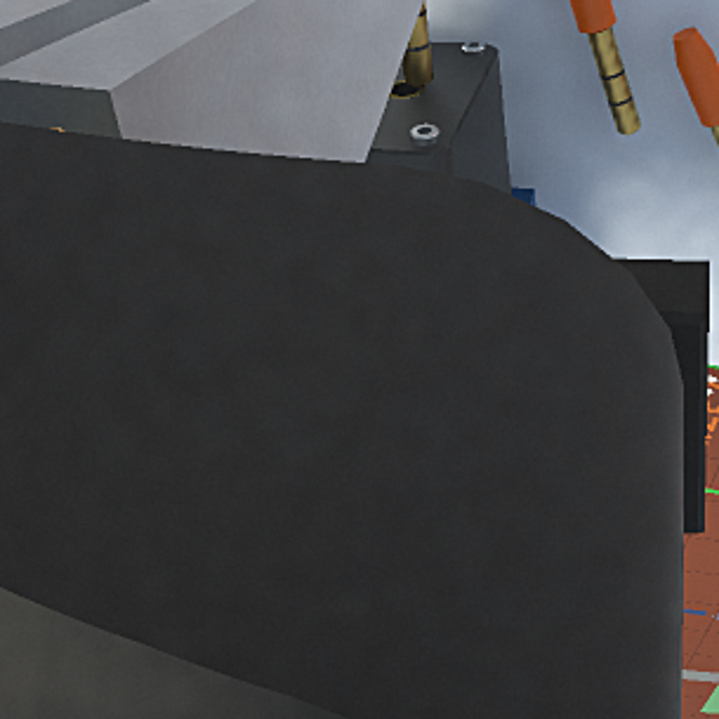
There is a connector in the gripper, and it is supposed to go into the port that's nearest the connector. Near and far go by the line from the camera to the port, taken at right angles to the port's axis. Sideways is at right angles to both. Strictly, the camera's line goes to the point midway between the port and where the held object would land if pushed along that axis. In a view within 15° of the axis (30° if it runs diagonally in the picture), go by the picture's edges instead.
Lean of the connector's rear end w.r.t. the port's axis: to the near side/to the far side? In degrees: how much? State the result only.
5° to the near side
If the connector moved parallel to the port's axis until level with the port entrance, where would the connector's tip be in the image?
(420, 86)
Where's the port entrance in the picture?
(404, 89)
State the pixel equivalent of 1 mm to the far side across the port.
2.0
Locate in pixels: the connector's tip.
(419, 81)
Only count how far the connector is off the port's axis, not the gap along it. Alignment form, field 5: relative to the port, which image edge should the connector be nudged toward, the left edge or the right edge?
Left edge
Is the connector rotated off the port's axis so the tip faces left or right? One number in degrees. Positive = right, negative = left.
0
